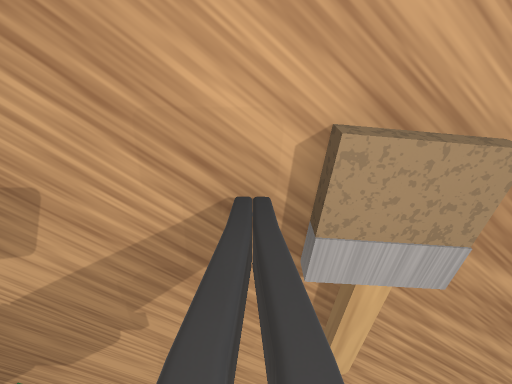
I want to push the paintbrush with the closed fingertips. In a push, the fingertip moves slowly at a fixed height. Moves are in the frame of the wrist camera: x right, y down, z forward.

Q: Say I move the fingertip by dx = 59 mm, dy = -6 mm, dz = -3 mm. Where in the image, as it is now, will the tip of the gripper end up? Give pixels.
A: (389, 204)

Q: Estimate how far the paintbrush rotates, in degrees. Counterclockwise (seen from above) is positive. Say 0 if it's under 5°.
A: -23
